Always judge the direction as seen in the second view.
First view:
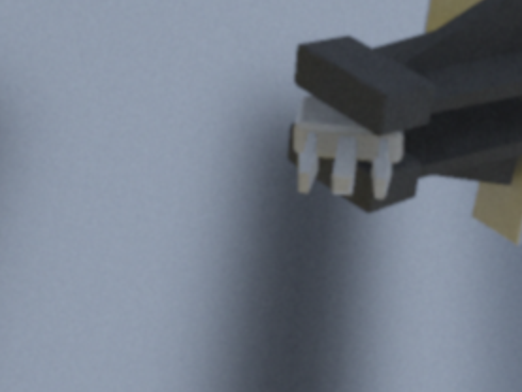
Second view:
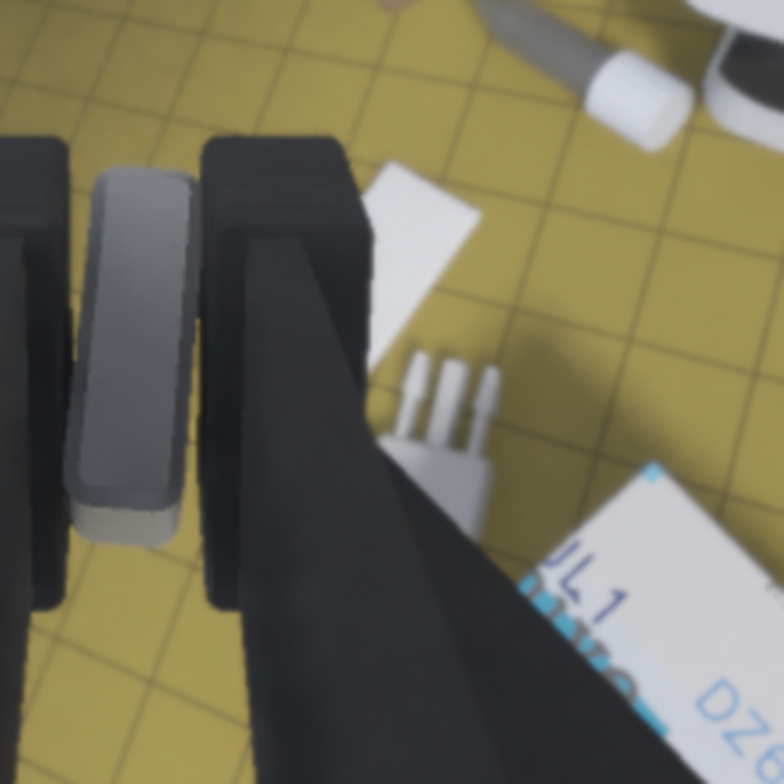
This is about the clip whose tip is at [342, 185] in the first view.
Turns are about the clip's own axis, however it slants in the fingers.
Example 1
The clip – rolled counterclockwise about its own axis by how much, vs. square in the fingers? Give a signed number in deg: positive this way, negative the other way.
-5
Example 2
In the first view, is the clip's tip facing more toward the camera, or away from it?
toward
